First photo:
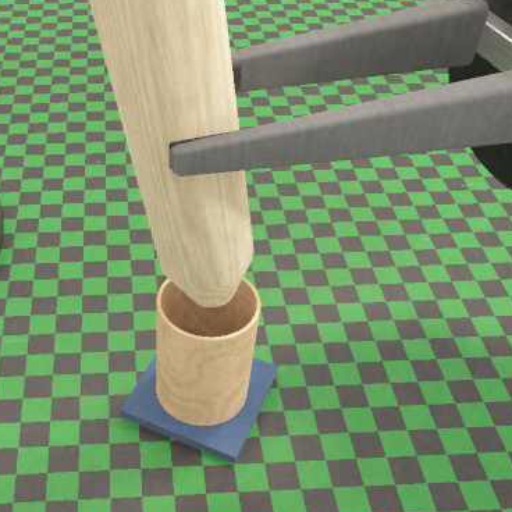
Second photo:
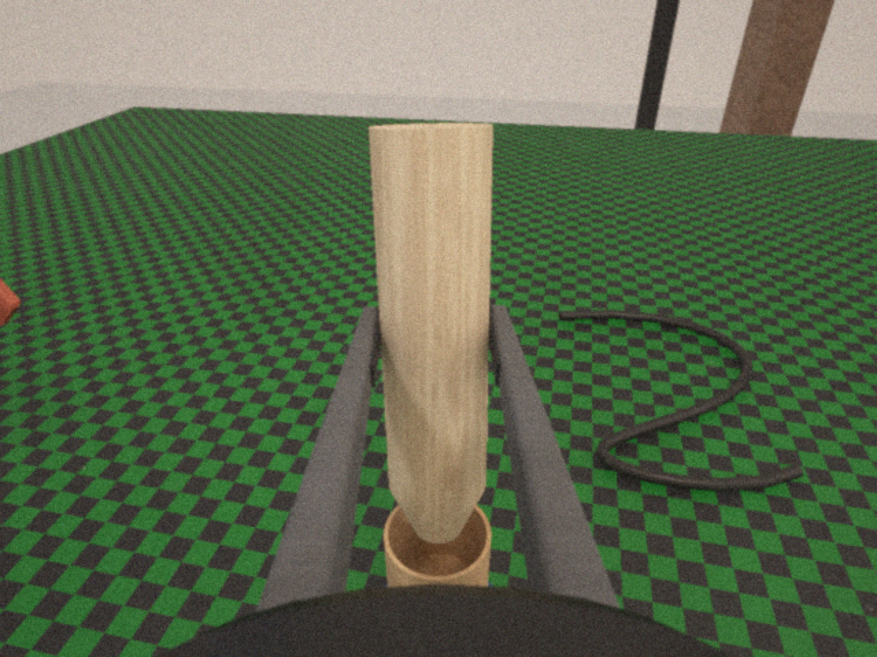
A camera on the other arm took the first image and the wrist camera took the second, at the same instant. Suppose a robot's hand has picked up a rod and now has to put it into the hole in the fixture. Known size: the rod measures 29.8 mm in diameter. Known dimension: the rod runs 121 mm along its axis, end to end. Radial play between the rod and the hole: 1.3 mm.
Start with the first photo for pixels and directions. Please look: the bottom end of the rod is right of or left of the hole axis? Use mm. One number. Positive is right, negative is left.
1.2
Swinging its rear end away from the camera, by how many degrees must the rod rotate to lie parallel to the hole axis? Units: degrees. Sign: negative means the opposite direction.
5
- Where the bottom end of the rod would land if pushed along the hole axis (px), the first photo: [212, 299]
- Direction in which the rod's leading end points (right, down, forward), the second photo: [0.02, 0.93, 0.38]
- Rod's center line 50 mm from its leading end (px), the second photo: [435, 388]
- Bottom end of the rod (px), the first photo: [213, 290]
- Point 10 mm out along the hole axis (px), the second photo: [437, 511]
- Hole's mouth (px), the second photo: [437, 532]
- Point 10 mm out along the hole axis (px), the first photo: [210, 279]
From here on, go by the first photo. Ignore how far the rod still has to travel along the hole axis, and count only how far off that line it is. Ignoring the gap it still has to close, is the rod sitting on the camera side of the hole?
No
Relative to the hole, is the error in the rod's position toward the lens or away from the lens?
Away from the lens
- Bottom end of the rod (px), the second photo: [438, 527]
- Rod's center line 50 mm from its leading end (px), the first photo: [190, 174]
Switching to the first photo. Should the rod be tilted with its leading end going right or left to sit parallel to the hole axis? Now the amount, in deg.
Left, 10°
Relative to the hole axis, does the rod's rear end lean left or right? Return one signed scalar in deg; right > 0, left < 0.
-10
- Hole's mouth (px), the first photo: [208, 301]
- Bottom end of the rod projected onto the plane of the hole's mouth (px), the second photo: [438, 535]
